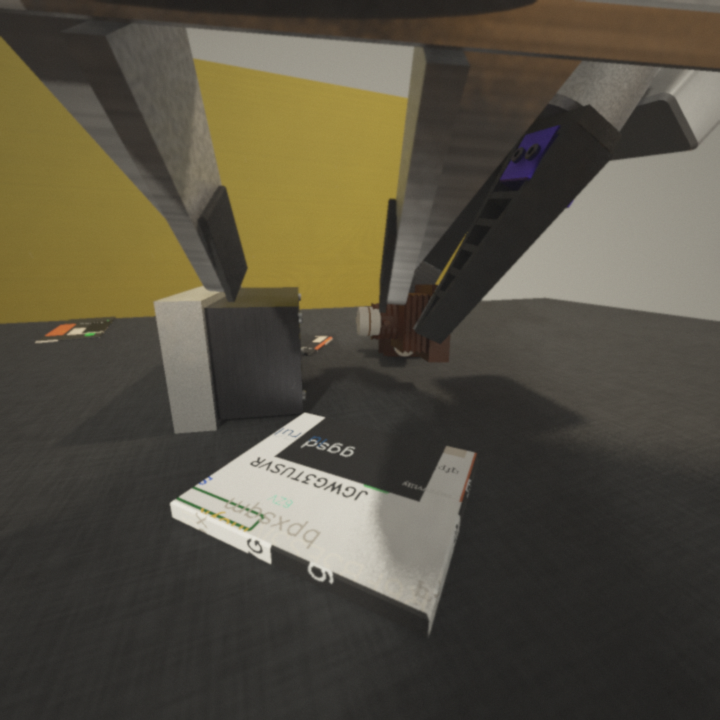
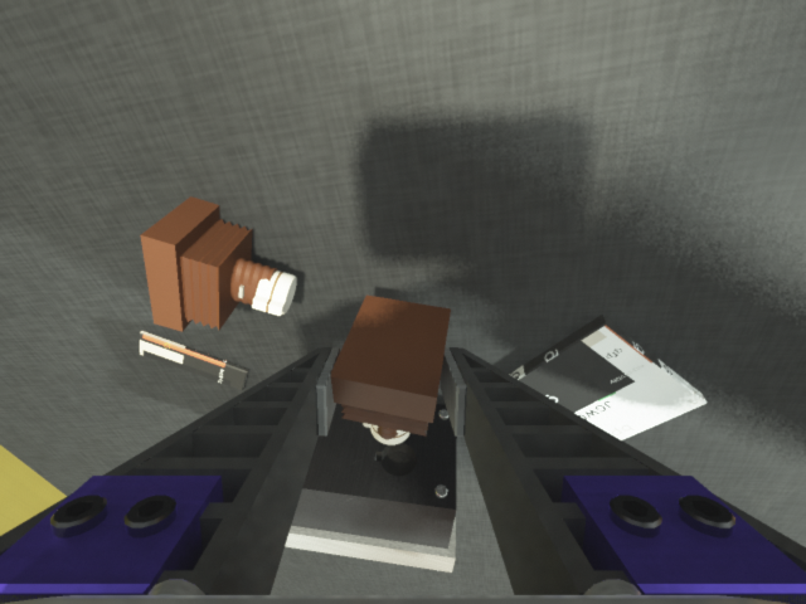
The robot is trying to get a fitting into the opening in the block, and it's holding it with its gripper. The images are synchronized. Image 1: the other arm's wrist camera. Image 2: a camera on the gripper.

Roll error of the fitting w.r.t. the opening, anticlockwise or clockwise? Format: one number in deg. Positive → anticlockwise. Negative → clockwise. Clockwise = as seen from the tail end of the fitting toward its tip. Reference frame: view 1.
-5

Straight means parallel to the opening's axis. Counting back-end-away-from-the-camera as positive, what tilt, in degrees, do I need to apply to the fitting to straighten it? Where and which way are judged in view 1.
2 degrees

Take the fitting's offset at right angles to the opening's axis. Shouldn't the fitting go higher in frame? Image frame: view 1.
No

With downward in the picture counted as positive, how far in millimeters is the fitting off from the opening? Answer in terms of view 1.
-5.5 mm
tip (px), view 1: (358, 321)
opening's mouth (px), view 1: (299, 335)
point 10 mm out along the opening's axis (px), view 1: (322, 334)
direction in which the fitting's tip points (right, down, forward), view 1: [-0.99, 0.02, -0.15]
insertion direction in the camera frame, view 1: [-0.98, 0.04, -0.18]
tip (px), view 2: (390, 427)
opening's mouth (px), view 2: (398, 458)
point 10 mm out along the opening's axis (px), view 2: (398, 444)
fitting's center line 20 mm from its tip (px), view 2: (393, 388)
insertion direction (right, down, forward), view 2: [0.00, 0.79, 0.61]
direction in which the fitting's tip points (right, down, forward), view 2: [-0.04, 0.80, 0.60]
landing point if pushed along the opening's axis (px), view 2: (390, 470)
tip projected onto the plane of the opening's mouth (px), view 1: (299, 323)

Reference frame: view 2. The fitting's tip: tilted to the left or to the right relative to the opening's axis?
left
